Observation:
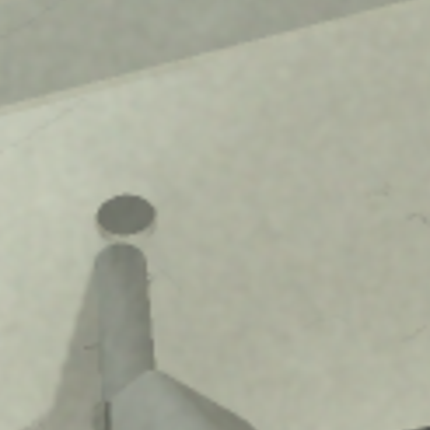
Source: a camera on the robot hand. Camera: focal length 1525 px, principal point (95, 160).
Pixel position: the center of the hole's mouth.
(126, 220)

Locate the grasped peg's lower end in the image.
(120, 262)

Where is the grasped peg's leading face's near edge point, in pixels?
(118, 243)

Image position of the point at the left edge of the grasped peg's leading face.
(95, 264)

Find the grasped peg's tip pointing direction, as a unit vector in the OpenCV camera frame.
[-0.04, -0.63, 0.78]

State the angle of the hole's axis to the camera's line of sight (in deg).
34°

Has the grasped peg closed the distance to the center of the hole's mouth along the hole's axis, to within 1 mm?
yes

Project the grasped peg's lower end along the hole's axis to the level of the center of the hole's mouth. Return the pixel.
(120, 259)

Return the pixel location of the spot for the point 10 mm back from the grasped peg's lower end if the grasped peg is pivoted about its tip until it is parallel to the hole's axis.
(125, 332)

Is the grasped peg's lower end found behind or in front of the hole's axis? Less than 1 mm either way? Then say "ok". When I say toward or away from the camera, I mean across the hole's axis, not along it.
behind

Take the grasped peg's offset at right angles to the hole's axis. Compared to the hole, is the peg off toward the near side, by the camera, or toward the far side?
Toward the far side, 4.1 mm.

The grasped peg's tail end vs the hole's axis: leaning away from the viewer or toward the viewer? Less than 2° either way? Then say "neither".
away

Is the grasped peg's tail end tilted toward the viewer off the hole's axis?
no
